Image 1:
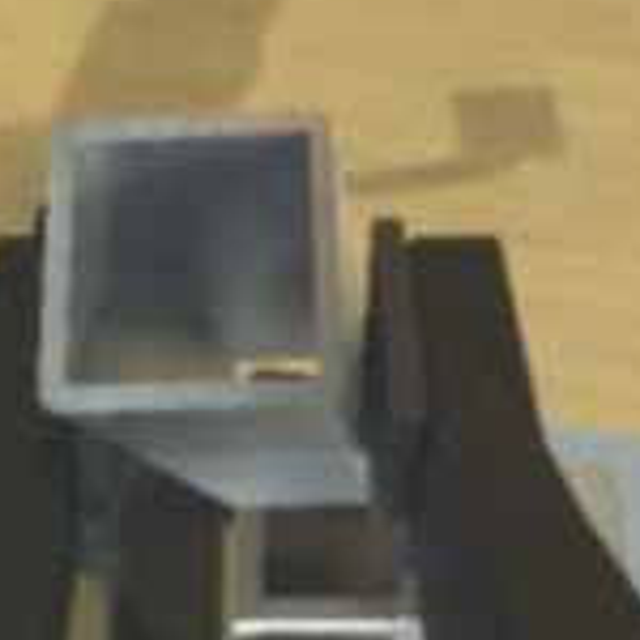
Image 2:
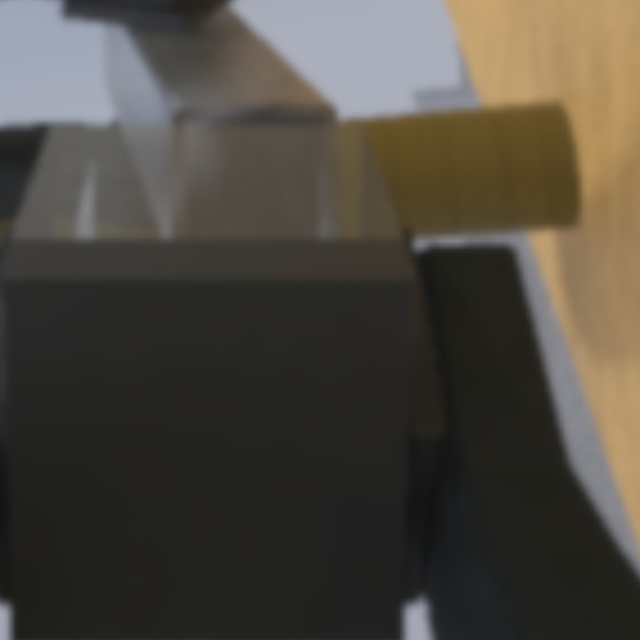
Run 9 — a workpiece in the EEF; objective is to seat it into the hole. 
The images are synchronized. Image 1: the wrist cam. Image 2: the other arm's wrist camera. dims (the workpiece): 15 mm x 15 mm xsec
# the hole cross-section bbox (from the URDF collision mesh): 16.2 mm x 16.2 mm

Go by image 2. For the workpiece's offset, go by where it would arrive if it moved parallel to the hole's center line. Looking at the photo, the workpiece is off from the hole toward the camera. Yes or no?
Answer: No

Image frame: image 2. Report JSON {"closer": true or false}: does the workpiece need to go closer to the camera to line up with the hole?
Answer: {"closer": true}

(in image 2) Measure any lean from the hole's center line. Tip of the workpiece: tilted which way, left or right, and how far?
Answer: 9° to the right

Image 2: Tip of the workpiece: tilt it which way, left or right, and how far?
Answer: 9° to the left

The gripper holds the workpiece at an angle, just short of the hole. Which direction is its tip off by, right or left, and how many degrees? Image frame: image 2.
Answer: Right, 9 degrees

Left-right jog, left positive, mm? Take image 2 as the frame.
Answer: 4.1 mm

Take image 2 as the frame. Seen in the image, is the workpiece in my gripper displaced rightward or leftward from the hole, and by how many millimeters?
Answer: Rightward, 4.1 mm

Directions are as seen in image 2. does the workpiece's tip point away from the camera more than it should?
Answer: no

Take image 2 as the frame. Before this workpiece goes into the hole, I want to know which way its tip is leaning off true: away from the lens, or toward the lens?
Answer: Toward the lens

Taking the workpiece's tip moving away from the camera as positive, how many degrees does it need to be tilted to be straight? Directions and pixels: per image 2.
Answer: 3°
